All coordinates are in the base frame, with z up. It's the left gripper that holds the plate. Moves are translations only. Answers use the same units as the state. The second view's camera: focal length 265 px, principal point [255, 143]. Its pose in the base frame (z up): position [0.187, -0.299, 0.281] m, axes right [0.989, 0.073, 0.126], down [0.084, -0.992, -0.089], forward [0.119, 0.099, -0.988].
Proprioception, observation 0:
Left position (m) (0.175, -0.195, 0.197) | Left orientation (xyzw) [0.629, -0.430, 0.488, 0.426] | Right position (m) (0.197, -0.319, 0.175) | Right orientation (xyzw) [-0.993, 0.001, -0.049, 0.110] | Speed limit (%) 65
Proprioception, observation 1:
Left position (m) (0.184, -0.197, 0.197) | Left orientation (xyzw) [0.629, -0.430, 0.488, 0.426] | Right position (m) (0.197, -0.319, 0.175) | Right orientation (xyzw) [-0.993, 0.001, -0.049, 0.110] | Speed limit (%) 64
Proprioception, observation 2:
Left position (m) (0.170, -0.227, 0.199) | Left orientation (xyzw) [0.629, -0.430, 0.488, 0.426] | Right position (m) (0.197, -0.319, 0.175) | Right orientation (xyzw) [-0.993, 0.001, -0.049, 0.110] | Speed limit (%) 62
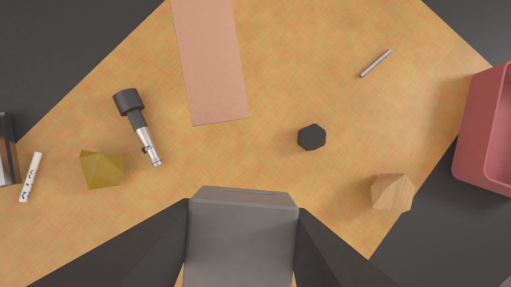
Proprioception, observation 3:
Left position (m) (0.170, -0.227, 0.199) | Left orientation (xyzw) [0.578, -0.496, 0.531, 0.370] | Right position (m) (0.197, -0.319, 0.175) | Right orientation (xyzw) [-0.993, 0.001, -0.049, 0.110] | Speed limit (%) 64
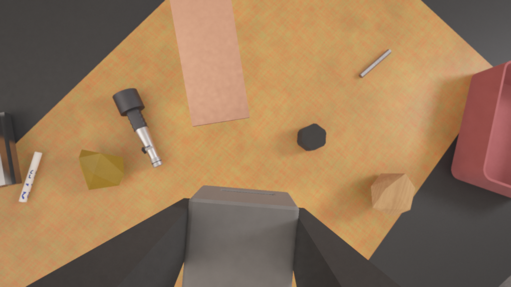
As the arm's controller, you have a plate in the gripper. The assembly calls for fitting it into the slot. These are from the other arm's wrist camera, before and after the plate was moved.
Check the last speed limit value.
64%
